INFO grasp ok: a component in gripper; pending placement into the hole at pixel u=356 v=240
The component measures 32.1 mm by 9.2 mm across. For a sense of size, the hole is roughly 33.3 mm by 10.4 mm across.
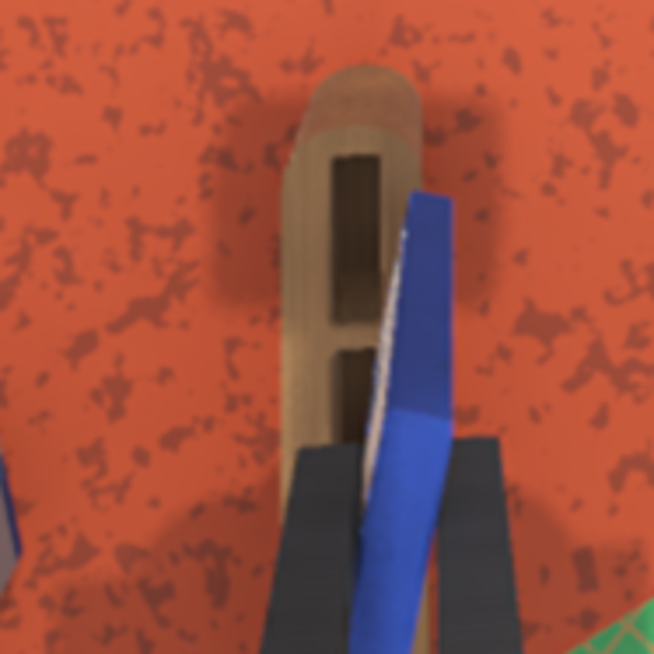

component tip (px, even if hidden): [416, 274]
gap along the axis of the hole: 2.0 mm
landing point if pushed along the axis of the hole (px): [416, 268]
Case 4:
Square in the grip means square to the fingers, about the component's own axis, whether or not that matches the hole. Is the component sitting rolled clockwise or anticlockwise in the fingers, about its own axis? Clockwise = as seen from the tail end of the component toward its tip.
clockwise
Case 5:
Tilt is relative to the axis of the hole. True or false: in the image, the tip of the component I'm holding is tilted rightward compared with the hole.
True
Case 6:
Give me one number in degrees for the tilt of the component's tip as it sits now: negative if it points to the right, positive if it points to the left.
-2°
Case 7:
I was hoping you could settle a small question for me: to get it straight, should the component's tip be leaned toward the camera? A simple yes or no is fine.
Yes
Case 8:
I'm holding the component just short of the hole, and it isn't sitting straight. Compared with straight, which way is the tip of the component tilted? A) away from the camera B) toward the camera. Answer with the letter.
A
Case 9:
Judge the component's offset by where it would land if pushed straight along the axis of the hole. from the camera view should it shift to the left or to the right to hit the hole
to the left
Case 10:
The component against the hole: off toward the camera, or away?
away
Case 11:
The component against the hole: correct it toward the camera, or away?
toward the camera
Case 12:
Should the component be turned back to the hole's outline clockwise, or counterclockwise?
counterclockwise
